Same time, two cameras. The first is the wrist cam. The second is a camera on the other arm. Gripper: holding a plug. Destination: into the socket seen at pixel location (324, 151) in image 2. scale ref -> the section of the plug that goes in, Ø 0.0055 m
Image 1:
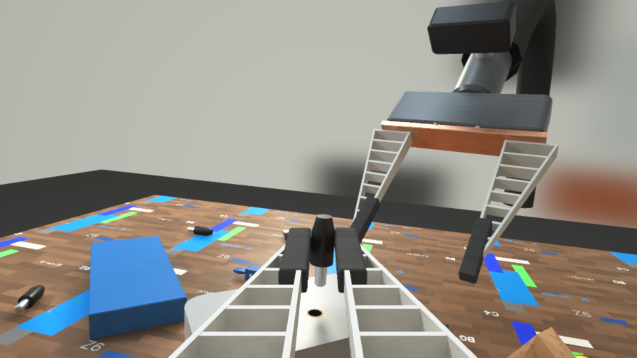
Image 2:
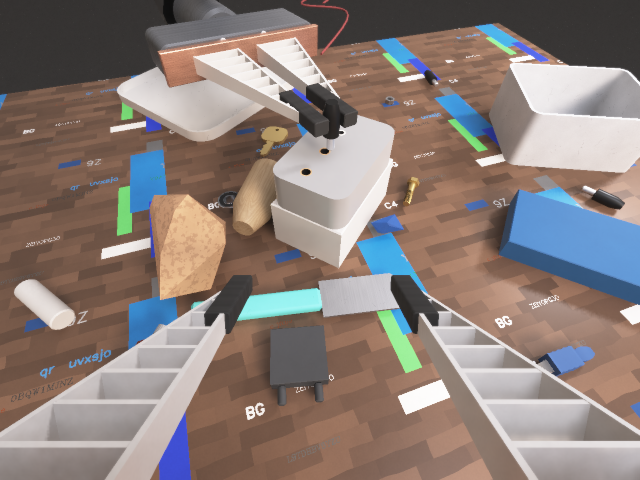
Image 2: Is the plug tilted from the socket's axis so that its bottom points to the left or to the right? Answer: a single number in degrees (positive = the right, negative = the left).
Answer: 0.0
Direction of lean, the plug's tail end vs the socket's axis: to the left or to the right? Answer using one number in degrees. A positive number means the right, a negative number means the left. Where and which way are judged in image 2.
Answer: 0.0
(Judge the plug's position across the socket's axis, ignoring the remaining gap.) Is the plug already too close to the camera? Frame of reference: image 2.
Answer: Yes
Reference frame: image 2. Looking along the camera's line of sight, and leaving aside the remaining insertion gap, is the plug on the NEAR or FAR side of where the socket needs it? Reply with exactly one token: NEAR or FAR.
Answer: NEAR
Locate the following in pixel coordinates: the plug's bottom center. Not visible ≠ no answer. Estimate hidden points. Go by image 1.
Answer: (320, 285)
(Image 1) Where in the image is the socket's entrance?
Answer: (314, 313)
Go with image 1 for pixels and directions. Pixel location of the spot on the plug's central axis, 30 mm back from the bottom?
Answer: (323, 222)
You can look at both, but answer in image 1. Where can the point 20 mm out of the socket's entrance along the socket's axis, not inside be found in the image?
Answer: (317, 270)
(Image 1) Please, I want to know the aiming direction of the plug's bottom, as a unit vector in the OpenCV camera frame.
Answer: [-0.06, 0.98, 0.17]
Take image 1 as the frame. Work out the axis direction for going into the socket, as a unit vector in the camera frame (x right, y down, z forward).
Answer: [-0.06, 0.98, 0.17]
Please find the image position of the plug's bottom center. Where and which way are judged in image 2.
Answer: (330, 148)
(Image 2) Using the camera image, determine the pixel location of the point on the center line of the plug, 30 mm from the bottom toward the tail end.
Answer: (331, 106)
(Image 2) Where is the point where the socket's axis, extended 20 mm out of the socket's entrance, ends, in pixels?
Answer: (325, 125)
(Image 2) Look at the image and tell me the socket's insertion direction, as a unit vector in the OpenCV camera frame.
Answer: [-0.01, 0.62, 0.78]
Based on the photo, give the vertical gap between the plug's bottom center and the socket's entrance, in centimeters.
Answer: 0.88 cm
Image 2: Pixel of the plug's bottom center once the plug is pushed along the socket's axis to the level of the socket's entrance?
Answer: (330, 159)
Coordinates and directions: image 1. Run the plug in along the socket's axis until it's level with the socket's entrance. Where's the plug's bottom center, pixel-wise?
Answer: (318, 303)
